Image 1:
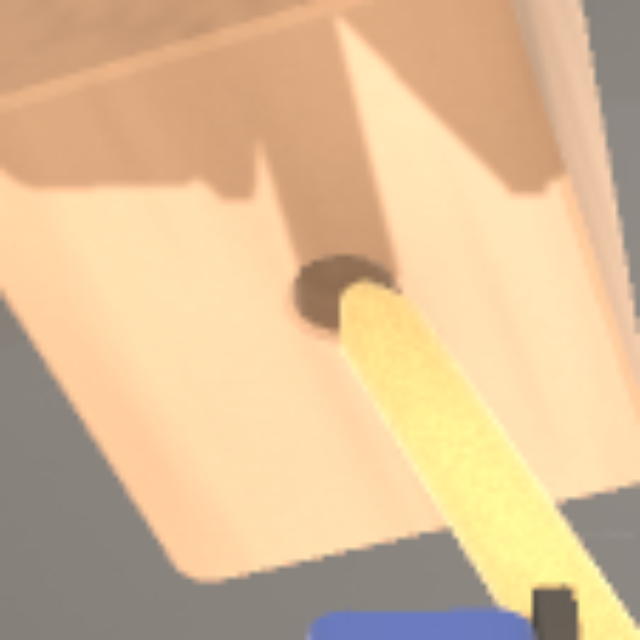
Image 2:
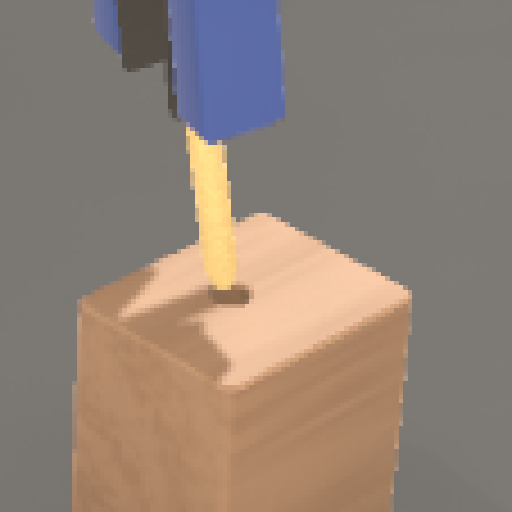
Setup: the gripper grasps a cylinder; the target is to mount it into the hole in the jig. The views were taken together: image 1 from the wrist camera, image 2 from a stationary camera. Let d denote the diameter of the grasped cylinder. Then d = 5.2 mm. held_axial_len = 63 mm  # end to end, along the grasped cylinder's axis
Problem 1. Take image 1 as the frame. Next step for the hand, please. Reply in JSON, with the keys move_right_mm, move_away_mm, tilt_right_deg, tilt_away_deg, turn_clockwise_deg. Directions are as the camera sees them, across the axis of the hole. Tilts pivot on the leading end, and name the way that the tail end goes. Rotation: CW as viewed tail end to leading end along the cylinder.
{"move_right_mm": -1.0, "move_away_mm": 0.7, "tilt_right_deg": -23, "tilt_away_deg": -1, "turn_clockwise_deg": 0}
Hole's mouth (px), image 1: (342, 299)
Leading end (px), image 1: (359, 297)
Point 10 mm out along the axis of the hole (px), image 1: (345, 422)
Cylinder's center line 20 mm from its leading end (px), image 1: (516, 538)
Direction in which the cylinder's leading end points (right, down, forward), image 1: [-0.40, -0.68, 0.62]
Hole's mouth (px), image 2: (230, 294)
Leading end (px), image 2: (223, 288)
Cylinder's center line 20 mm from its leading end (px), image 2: (207, 159)
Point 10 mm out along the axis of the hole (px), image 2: (234, 237)
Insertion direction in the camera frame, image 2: [-0.08, 0.81, 0.58]
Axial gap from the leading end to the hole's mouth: 0.6 mm
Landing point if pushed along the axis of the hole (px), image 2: (223, 291)
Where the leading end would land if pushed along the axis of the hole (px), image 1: (358, 290)
